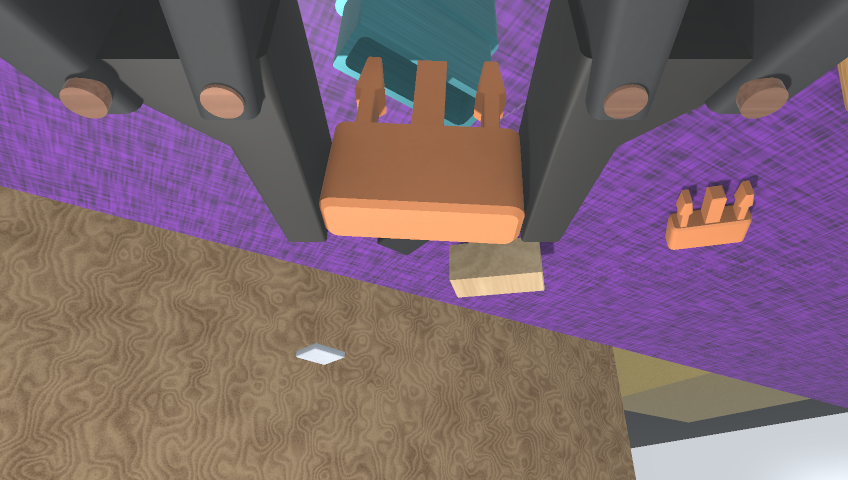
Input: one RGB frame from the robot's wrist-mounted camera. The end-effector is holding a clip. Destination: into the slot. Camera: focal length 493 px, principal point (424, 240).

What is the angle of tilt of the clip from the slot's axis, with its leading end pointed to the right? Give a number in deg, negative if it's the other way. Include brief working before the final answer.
Leading end at (432, 74)
30 mm back along its center line: (423, 188)
If it were straight, that would be at (428, 190)
The difference has a component of 5.3 px to the left
At about 5.75 px/mm, that's 5.3 / 5.75 = 0.9 mm
Its rear end leans asin(0.9 / 30) = 2° that way, so its leading end points to the right
Answer: 2
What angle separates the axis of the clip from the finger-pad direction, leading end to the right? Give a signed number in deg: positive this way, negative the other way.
3
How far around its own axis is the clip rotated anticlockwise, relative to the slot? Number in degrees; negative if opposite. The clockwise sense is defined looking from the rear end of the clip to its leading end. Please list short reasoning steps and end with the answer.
Across its leading end, its midline runs from (368, 71) to (496, 77)
Matched to the slot, that would run from (376, 41) to (481, 104)
So it's rolled about 34° anticlockwise
Answer: 34
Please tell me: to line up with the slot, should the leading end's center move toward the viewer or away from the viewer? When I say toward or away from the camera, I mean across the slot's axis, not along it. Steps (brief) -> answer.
Leading end at (432, 74), slot at (416, 84)
Gap along the axis ≈ 1.4 mm
Pushed straight in, it lands at (432, 69)
Its miss has a component of 15.7 px toward the viewer
Scale that way ≈ 3.82 px/mm
Offset = 15.7 / 3.82 = 4.1 mm
Answer: Away
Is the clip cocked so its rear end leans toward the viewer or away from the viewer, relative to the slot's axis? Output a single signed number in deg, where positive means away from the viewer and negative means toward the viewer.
-1
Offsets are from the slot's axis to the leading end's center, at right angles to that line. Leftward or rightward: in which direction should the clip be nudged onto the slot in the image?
Leftward
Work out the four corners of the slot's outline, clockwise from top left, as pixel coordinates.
(362, 33), (485, 103), (460, 127), (342, 64)
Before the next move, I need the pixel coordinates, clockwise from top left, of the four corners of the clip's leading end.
(367, 56), (498, 61), (494, 91), (370, 86)
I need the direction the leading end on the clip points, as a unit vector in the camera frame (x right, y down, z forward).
[0.06, -0.84, 0.54]
